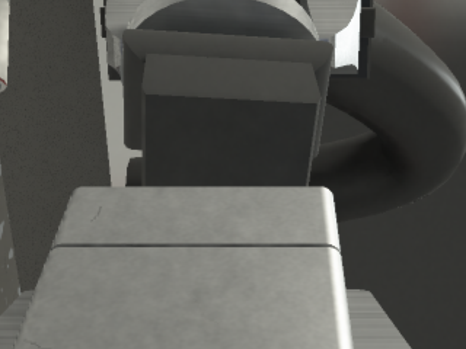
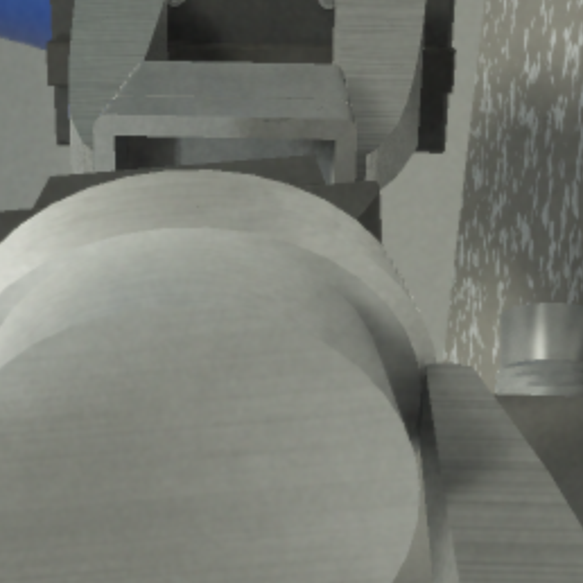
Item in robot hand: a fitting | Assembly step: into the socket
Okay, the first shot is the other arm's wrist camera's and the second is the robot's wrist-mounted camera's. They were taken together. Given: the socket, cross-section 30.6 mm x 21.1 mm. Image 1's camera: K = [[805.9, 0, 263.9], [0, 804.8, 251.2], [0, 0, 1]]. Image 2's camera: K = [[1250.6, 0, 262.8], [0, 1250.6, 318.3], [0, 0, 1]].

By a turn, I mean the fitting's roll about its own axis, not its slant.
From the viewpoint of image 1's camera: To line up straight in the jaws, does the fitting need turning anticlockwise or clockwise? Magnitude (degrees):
5 degrees anticlockwise

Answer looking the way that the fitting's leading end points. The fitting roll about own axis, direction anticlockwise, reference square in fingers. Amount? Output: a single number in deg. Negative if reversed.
+5

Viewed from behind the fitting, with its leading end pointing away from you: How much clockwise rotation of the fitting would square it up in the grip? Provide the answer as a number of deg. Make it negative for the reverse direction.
+5

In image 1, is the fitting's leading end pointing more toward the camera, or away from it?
toward

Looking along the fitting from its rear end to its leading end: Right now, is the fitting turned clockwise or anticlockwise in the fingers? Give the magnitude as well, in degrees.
5 degrees anticlockwise
